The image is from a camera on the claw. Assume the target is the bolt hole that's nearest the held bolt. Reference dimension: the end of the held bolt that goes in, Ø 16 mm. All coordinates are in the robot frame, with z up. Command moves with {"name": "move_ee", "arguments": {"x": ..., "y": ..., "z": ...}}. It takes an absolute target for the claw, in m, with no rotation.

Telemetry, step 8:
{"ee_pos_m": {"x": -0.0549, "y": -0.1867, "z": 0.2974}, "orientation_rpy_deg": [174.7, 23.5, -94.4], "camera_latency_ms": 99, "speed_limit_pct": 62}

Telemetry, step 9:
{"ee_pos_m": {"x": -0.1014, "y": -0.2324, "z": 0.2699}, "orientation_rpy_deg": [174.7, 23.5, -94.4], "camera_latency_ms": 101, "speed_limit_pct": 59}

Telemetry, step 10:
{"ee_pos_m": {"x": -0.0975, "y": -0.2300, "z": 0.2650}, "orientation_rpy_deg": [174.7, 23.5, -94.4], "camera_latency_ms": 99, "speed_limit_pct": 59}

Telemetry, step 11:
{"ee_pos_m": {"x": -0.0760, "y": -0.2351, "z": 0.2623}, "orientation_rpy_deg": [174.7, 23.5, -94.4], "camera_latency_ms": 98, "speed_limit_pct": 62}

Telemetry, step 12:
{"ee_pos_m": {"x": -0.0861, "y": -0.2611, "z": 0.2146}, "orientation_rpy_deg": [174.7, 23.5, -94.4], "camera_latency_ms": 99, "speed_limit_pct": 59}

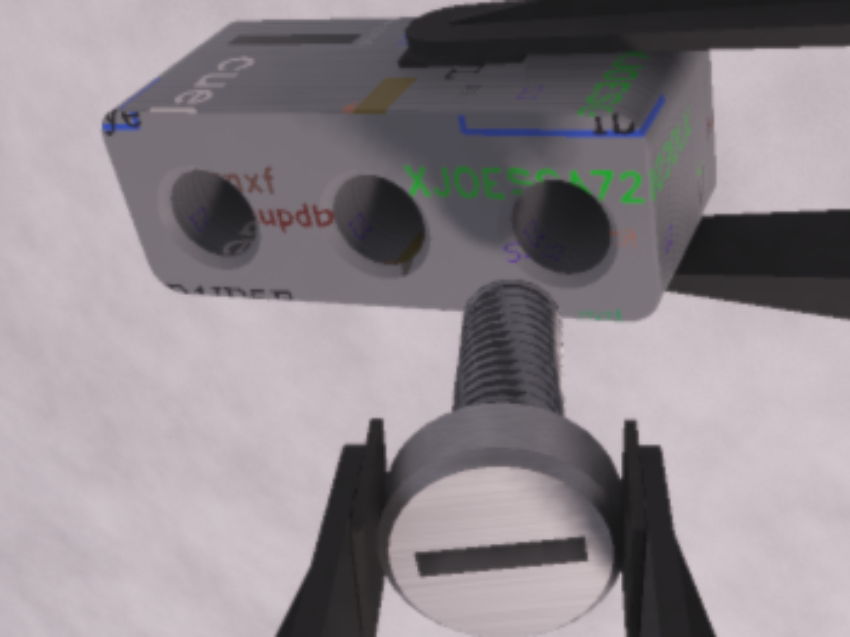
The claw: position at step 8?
{"x": -0.0549, "y": -0.1867, "z": 0.2974}

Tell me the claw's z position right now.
0.2146
